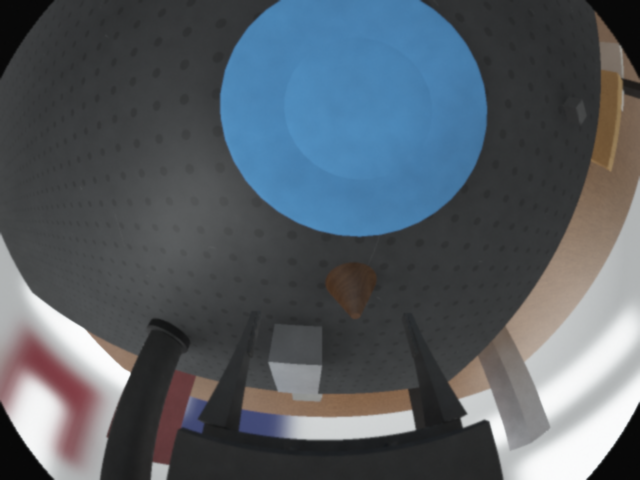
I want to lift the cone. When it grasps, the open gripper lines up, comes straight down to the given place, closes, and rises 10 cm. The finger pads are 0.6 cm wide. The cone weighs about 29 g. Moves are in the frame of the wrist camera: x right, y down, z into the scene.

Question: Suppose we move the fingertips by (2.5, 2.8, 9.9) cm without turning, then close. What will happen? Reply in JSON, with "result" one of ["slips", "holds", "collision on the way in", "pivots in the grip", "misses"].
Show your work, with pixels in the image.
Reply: Open fingertips: (310, 309) and (389, 308)
Their height above the table: 3.0 cm
Way in: clear.
The fingers overlap it by 1.0 cm from their tips.
They meet a corner or a slope.
That's too steep for friction to hold.
Answer: {"result": "slips"}
